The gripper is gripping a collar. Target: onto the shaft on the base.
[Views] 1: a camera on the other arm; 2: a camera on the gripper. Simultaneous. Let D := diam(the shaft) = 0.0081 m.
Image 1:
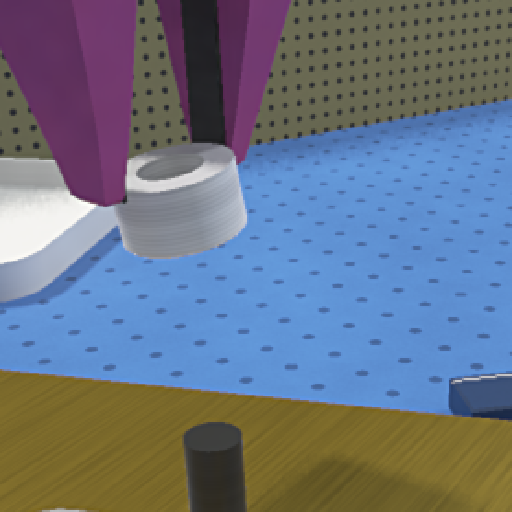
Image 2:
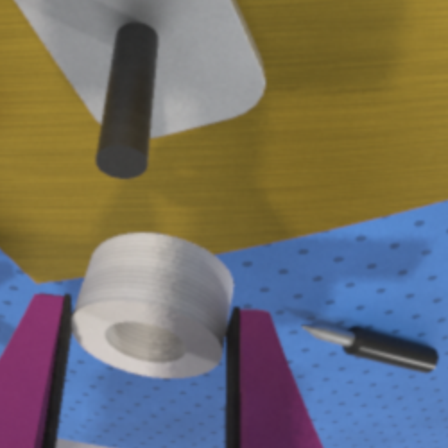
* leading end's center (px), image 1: (185, 231)
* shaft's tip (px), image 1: (212, 436)
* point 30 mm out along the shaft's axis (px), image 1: (197, 229)
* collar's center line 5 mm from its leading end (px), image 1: (177, 197)
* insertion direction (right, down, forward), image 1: [0.03, 0.90, 0.44]
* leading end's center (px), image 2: (161, 276)
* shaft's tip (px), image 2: (121, 162)
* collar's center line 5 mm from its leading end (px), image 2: (153, 310)
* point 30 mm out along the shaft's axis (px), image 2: (100, 339)
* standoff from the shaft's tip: 25.6 mm
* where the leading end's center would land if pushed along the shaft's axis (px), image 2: (171, 121)
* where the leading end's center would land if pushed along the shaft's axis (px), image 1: (198, 395)

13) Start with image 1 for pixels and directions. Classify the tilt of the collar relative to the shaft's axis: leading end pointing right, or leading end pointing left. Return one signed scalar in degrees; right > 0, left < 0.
8

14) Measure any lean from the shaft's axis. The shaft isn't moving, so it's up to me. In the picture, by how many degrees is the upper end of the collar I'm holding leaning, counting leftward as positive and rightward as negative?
8°

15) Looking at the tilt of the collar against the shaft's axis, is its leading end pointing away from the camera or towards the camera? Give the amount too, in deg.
3° away

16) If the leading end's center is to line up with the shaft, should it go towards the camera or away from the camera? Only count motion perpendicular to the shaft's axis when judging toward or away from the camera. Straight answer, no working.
towards

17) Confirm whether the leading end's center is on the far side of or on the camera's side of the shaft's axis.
far side

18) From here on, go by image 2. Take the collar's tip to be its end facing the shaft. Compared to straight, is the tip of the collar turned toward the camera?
No

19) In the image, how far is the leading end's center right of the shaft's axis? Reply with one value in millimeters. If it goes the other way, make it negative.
6.8

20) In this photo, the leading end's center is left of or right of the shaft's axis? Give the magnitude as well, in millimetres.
6.8 mm right
